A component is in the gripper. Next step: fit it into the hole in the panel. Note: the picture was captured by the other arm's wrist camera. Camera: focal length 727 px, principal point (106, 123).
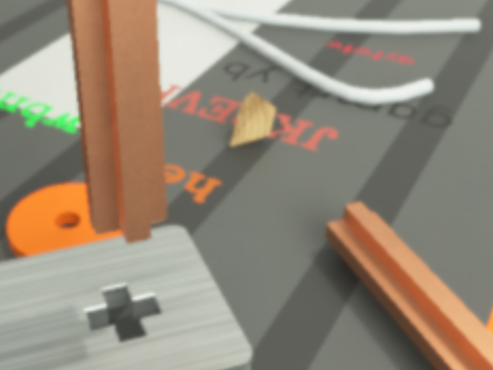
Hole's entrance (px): (123, 311)
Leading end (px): (128, 224)
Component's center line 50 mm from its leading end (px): (112, 15)

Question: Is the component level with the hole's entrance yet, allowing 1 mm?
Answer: No
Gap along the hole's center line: 27.4 mm
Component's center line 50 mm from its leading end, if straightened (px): (117, 24)
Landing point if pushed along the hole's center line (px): (133, 308)

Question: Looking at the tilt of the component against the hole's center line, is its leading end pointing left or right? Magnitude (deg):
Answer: Right, 1 deg

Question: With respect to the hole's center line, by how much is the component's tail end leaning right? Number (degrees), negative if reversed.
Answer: -1

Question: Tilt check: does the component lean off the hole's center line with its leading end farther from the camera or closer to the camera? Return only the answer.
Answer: Closer

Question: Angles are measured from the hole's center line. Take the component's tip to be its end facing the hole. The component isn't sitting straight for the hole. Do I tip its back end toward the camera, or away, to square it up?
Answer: Toward

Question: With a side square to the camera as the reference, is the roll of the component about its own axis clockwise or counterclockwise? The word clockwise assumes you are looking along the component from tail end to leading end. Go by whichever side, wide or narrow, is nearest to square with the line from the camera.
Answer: Counterclockwise
